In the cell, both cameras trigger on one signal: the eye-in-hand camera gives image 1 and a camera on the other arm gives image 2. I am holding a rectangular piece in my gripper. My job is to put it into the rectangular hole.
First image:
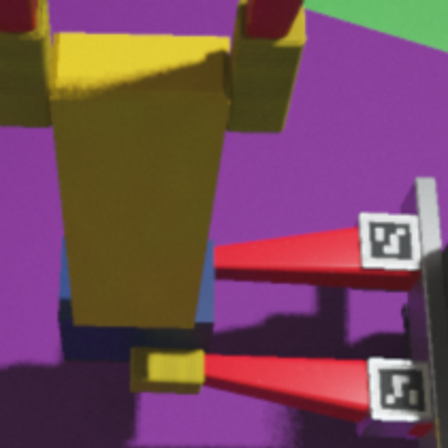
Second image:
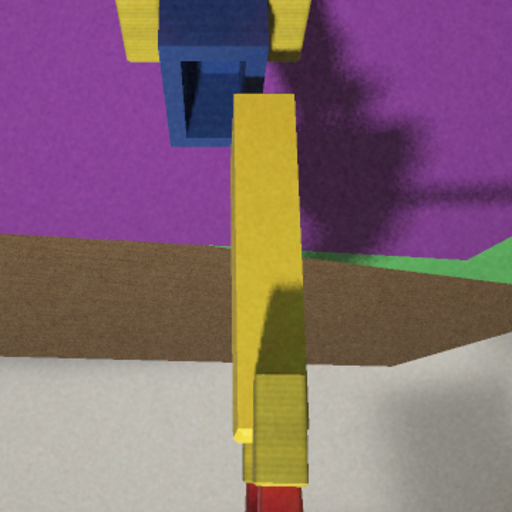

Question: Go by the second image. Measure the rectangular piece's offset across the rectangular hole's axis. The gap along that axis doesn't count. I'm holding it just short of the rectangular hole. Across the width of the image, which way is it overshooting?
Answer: To the right.
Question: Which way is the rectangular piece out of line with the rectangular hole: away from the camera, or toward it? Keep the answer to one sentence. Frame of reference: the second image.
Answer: It is out of line away from the camera.
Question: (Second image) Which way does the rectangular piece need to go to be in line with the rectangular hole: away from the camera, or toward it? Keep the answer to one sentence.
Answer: It needs to go toward the camera.
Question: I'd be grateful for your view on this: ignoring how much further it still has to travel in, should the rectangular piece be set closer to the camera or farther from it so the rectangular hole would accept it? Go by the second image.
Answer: closer
